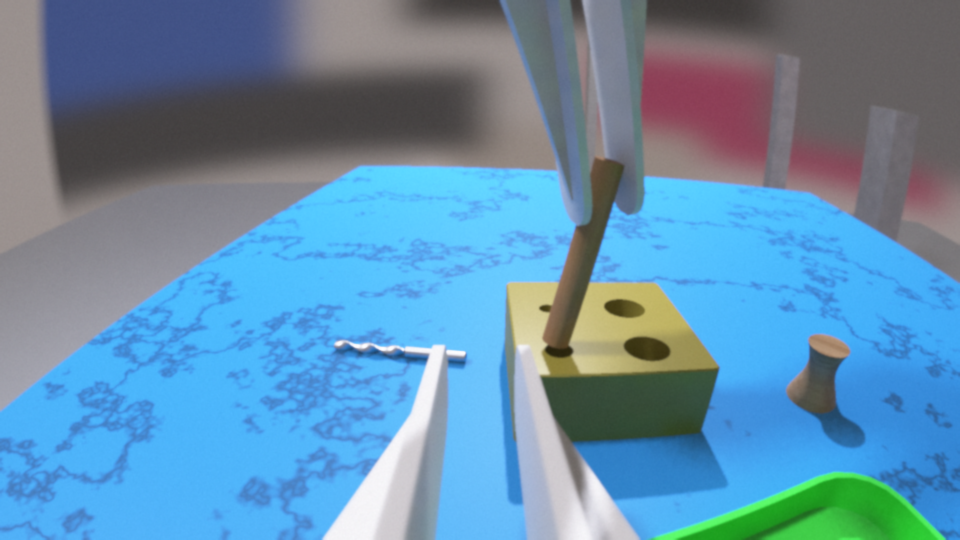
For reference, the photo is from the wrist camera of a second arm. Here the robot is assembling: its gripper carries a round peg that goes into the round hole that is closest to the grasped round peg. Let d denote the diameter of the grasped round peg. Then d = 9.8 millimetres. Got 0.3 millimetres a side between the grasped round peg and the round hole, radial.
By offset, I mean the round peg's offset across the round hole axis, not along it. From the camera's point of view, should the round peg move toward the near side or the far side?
Toward the near side.
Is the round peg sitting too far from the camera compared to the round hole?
Yes
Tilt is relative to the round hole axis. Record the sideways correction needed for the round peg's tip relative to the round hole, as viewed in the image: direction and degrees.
Right, 12°
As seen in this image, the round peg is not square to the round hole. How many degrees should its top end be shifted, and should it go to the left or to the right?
12 degrees, to the left
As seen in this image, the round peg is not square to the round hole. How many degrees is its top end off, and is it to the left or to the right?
12 degrees, to the right
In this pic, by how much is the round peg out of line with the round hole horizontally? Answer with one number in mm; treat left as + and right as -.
+1.6 mm
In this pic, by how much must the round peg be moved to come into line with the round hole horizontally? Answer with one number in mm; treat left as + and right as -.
-1.6 mm
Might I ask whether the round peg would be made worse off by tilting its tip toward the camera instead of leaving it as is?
Yes
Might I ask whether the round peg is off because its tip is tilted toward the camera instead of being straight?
Yes
